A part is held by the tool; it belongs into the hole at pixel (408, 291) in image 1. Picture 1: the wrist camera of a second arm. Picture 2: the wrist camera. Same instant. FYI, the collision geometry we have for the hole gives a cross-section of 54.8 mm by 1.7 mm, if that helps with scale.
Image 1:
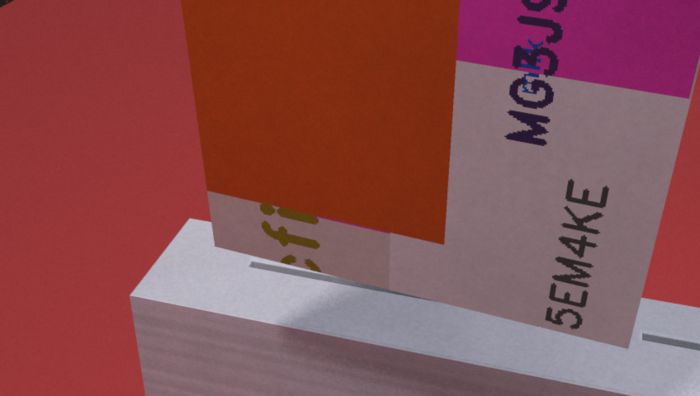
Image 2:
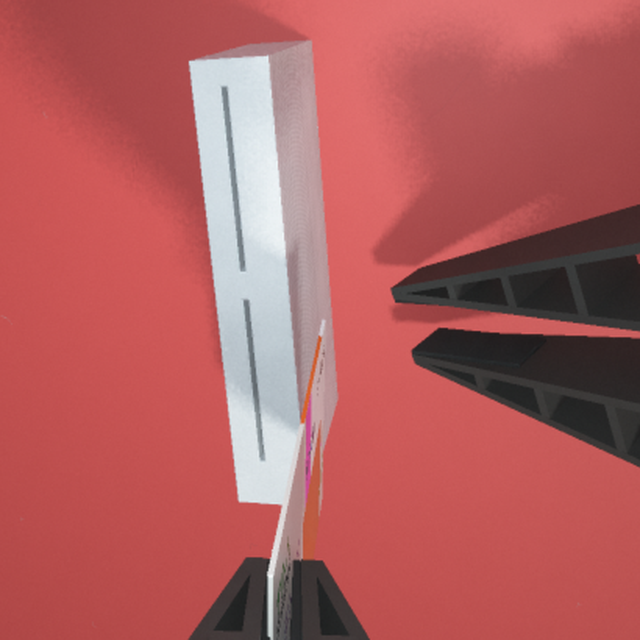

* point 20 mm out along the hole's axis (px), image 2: (235, 421)

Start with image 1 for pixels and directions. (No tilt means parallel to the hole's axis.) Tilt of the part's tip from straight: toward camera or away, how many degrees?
Away, 4.4°

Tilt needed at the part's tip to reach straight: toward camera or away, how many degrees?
Toward, 4.4°
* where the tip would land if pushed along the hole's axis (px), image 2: (333, 373)
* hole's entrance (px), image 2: (254, 383)
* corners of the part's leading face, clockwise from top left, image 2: (322, 324), (325, 324), (322, 492), (319, 491)

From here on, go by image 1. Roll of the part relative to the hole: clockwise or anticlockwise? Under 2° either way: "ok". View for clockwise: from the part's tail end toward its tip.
clockwise

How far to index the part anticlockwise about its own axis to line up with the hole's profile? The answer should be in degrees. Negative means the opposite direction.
5.1

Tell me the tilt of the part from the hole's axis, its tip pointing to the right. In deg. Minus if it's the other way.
1.0

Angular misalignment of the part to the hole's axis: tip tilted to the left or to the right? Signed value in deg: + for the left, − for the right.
-1.0
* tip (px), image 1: (408, 293)

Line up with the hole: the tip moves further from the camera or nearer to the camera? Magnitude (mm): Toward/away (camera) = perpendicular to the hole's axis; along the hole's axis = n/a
further, 25.6 mm

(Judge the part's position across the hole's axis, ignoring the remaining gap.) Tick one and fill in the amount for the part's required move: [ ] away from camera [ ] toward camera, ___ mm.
Away from camera, 25.6 mm
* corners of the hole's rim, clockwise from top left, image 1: (255, 259), (577, 318), (577, 325), (251, 265)
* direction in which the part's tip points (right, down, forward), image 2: [0.13, -0.24, 0.96]
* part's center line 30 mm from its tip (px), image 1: (415, 84)
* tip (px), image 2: (322, 410)
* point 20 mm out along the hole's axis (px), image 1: (415, 186)

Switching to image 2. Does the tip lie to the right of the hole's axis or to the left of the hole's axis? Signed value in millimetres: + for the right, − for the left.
21.0

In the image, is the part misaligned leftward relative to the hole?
No
